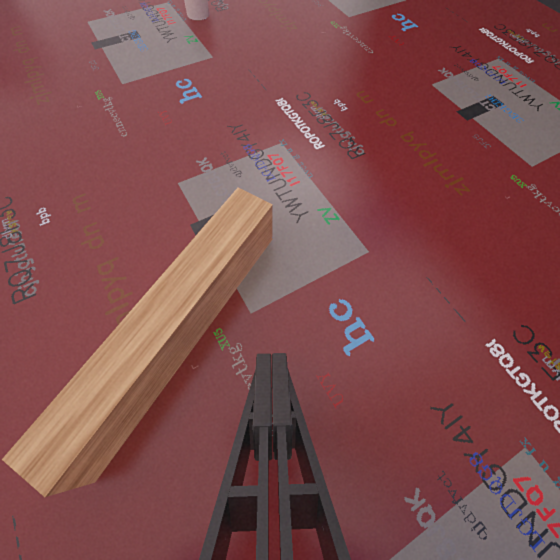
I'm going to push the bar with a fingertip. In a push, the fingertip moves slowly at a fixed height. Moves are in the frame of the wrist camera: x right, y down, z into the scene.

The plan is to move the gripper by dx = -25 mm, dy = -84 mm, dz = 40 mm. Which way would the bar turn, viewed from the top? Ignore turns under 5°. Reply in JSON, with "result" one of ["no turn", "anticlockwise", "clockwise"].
{"result": "anticlockwise"}

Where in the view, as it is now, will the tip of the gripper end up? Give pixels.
[227, 192]

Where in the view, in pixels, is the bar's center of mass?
[173, 319]

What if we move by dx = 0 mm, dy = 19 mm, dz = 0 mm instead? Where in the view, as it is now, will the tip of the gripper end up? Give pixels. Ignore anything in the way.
[271, 415]

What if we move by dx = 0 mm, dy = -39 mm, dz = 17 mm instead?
[272, 275]

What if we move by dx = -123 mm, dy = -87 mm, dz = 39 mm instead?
[44, 185]
